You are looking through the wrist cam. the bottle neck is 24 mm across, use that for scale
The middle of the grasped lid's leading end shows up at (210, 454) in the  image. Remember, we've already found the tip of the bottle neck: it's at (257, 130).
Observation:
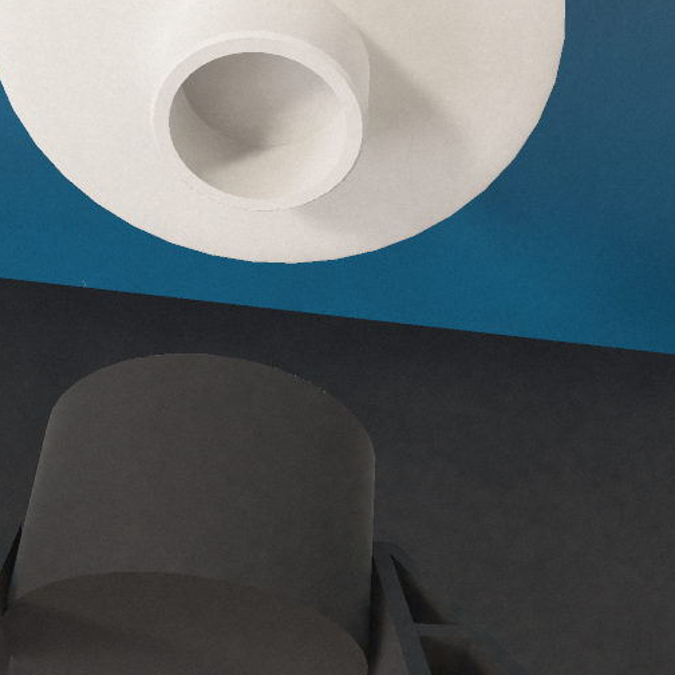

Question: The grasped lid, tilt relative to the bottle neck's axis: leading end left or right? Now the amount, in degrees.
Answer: 0°
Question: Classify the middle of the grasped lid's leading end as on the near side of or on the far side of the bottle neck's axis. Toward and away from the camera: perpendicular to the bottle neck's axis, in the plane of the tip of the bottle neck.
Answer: Far side
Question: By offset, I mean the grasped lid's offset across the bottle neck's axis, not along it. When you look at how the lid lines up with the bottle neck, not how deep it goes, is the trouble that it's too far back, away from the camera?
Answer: Yes
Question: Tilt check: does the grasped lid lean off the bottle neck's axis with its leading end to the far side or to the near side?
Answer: Near side
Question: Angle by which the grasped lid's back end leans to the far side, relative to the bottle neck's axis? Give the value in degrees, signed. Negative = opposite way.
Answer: 3
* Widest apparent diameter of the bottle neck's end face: 209 px
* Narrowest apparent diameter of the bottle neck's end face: 171 px
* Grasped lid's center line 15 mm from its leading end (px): (191, 599)
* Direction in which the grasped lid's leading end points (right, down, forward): [0.10, -0.82, 0.56]
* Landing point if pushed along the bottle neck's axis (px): (250, 174)
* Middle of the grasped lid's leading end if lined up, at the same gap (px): (217, 413)
